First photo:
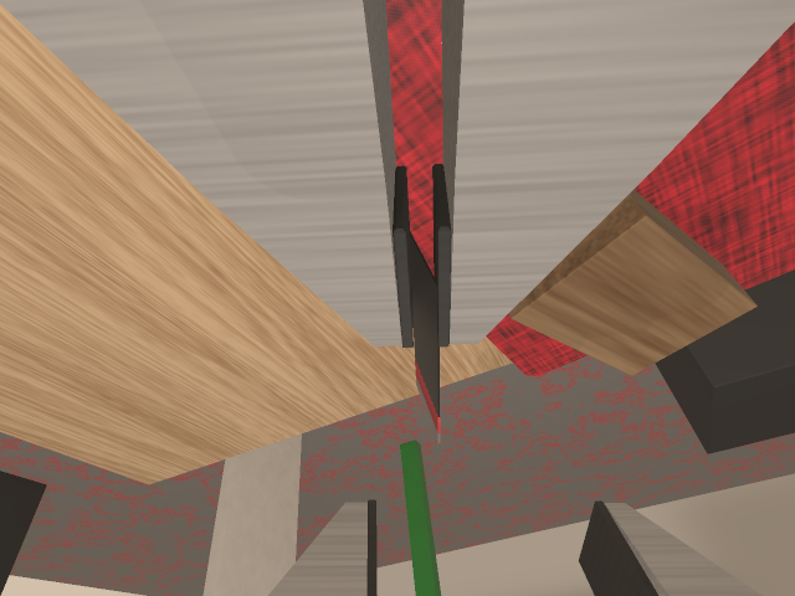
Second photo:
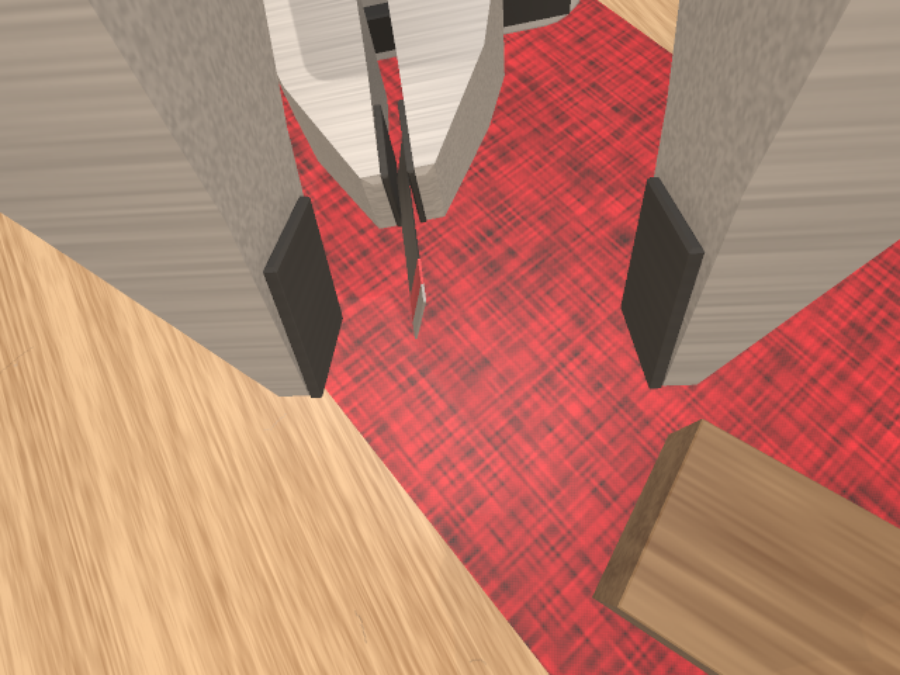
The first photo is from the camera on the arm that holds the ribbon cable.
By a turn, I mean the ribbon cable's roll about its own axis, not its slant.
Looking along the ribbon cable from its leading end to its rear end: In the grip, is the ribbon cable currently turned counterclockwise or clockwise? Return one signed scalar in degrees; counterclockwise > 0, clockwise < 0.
-16.3

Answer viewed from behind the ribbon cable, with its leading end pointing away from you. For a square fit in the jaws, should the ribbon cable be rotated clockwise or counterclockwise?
clockwise

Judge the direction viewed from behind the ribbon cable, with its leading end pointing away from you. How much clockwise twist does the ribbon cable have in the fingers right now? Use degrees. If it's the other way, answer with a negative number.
-16.3
